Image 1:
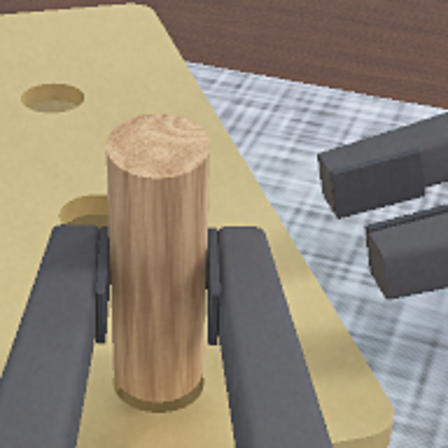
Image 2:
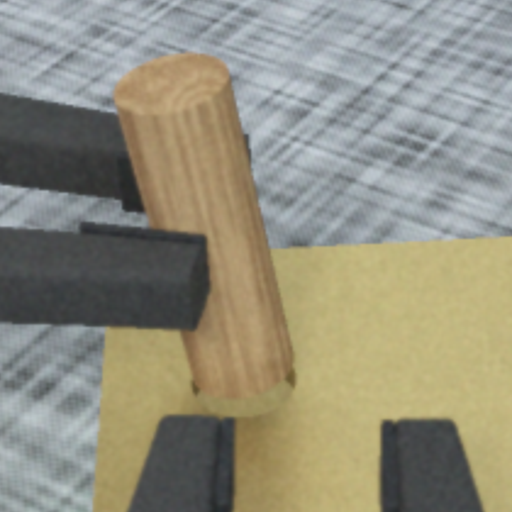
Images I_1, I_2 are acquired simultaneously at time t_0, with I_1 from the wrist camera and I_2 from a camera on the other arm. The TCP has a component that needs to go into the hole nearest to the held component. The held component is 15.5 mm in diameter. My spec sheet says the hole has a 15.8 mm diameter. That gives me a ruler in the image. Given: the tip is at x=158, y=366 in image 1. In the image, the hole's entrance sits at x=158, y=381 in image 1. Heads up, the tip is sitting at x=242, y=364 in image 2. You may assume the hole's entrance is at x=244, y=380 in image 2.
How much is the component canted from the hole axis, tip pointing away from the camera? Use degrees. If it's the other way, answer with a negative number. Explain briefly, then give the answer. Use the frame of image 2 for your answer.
If it were straight, the component would be seen about 48° from end-on
It's seen about 51° from end-on
Its top leans 51 - 48 = 3° further from the camera, so its tip points nearer to the camera
=> -3
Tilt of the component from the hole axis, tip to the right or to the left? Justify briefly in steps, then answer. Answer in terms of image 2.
Tip at x=242, y=364
30 mm back along its center line: x=201, y=200
If it were straight, that would be at x=231, y=203
The difference has a component of 29.9 px to the left
At about 7.27 px/mm, that's 29.9 / 7.27 = 4.1 mm
Its top leans asin(4.1 / 30) = 8° that way, so its tip points to the right
=> Right
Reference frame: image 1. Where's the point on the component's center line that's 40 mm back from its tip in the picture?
x=158, y=190
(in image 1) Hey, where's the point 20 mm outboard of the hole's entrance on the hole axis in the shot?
x=160, y=288
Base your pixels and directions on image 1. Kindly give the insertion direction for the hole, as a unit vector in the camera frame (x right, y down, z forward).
[-0.02, 0.88, 0.48]
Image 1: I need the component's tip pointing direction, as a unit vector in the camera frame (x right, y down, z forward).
[-0.01, 0.80, 0.60]
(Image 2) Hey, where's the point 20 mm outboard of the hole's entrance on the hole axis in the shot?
x=236, y=277
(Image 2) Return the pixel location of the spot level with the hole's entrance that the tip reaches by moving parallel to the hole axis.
x=244, y=380
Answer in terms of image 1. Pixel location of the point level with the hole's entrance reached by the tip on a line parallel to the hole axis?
x=158, y=381
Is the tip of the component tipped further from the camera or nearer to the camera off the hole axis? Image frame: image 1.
Further
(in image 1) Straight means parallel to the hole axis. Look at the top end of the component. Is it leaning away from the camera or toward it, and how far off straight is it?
Toward the camera, 8 degrees
